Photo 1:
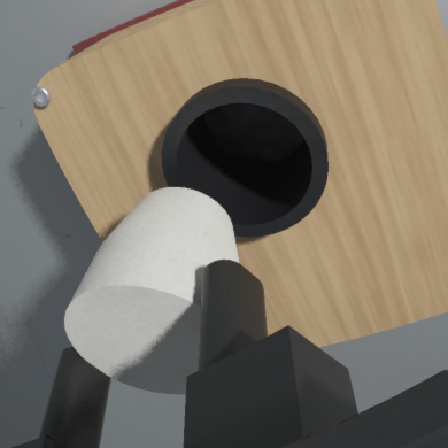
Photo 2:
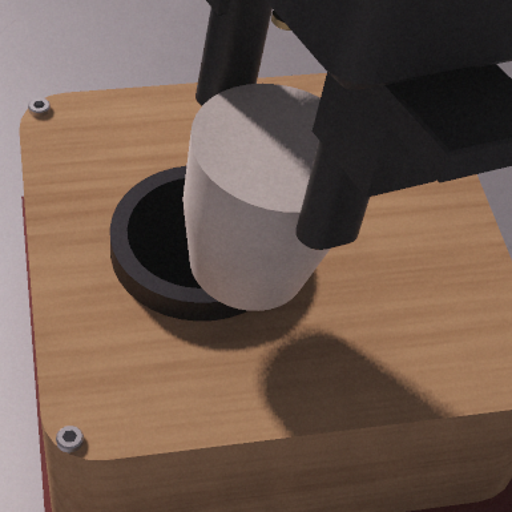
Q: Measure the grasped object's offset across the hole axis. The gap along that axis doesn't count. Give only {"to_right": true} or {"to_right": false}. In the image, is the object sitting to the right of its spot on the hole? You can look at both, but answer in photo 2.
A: {"to_right": true}
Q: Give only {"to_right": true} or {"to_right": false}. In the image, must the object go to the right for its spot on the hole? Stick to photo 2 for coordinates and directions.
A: {"to_right": false}
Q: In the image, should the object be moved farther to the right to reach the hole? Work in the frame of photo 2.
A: No
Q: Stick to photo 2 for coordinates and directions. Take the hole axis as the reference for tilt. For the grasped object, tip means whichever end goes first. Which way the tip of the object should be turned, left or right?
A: It should be turned to the right.
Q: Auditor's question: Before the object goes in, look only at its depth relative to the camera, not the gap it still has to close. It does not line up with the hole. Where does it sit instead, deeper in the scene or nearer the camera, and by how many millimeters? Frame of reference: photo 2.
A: Nearer the camera, 16 mm
